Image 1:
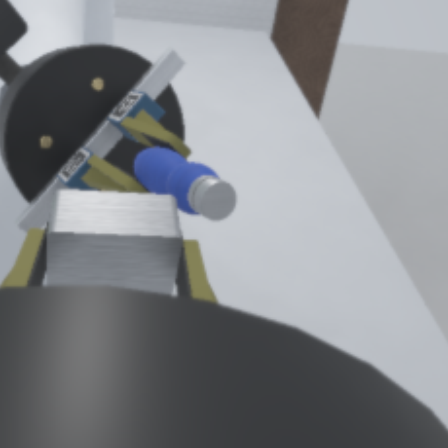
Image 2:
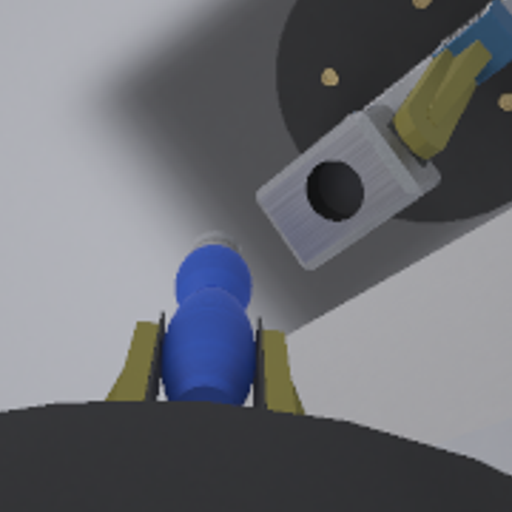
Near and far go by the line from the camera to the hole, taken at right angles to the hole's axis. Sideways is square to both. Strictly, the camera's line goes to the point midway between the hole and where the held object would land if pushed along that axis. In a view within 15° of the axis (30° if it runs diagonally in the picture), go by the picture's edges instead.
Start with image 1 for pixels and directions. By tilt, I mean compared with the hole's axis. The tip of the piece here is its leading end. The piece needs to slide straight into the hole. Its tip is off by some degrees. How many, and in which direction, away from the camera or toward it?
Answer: 22.1 degrees, toward the camera.

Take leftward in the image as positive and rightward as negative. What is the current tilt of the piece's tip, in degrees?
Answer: -21.2°

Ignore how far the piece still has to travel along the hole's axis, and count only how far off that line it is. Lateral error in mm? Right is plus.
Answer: 28.8 mm
